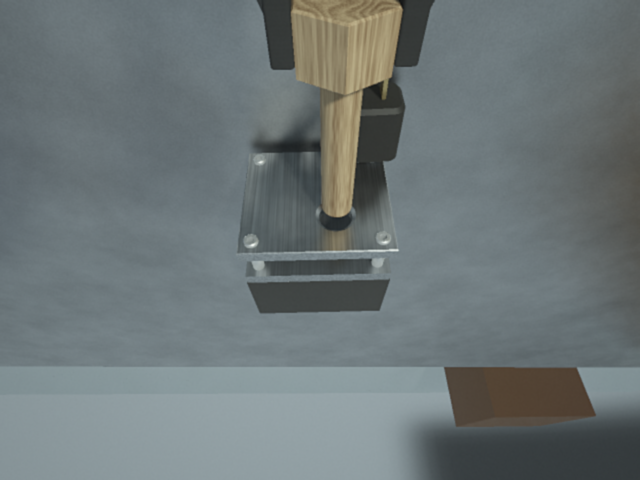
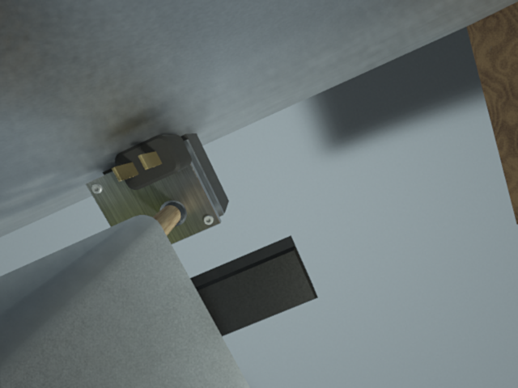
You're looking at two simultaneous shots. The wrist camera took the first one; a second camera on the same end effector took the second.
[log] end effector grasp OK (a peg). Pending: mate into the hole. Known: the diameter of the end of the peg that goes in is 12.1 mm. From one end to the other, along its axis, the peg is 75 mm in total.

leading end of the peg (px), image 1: (336, 205)
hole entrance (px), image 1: (335, 214)
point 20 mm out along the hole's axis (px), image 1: (336, 182)
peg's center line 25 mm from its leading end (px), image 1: (338, 159)
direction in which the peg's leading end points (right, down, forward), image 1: [0.02, 0.54, 0.84]
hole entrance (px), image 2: (173, 213)
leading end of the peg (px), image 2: (170, 215)
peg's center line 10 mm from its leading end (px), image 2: (165, 220)
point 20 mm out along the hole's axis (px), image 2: (163, 223)
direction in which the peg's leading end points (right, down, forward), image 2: [-0.02, -0.22, 0.98]
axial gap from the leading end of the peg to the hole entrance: 5.7 mm
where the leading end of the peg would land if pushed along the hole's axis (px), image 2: (173, 212)
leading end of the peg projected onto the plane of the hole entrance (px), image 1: (336, 213)
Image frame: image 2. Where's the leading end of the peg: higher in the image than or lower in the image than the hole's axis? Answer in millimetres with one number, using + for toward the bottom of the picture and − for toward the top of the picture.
-0.7
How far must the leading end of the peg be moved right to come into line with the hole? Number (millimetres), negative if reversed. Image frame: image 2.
0.0
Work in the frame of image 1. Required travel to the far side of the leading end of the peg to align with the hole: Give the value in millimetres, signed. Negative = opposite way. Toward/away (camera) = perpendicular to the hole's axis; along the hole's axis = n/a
-0.7
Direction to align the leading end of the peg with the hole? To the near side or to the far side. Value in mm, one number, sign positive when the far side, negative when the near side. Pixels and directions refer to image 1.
-0.7
